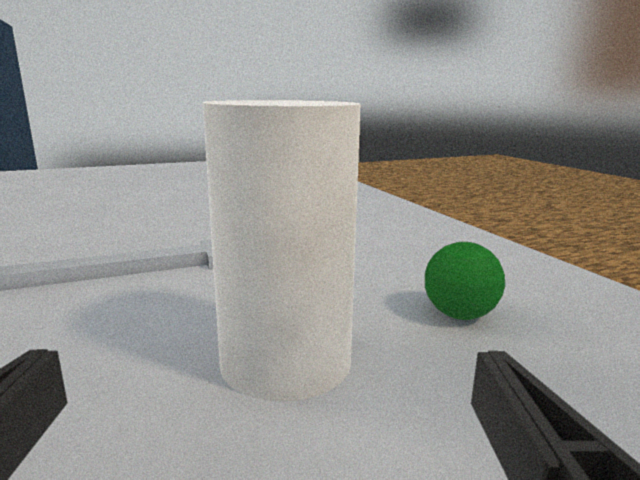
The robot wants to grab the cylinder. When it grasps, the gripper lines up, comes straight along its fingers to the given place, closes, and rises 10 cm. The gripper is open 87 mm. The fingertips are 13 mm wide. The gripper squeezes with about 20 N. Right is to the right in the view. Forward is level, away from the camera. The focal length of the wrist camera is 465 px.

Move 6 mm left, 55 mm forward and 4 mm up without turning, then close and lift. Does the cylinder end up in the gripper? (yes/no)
no
